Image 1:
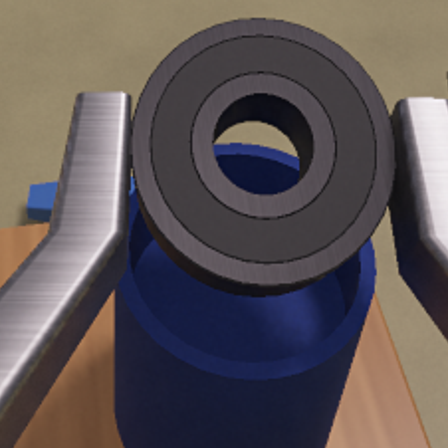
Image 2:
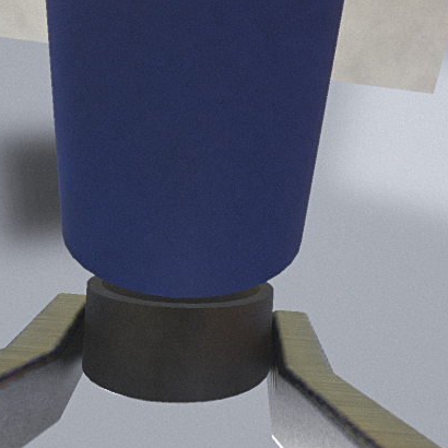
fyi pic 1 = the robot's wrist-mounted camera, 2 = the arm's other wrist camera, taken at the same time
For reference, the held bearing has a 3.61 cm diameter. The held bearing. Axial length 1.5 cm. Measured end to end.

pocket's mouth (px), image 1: (244, 247)
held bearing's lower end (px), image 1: (254, 167)
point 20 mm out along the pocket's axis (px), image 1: (256, 167)
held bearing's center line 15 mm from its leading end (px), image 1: (263, 143)
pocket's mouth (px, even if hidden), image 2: (185, 220)
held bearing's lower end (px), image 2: (182, 283)
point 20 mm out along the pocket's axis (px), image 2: (180, 308)
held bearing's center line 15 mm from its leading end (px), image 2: (177, 359)
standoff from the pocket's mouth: 16 mm
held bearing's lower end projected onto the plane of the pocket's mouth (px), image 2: (186, 211)
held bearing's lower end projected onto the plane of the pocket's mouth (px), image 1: (244, 231)
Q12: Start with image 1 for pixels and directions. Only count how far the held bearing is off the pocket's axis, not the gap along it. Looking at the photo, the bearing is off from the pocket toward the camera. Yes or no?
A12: No
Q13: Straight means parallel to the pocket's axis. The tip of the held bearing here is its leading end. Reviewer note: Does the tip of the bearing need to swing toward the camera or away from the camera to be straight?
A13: The tip needs to swing 26° toward the camera.
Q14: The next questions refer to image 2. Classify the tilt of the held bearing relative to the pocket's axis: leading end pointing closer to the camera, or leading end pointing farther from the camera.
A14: farther
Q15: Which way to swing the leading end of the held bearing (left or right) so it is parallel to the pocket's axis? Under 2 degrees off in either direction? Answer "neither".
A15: neither
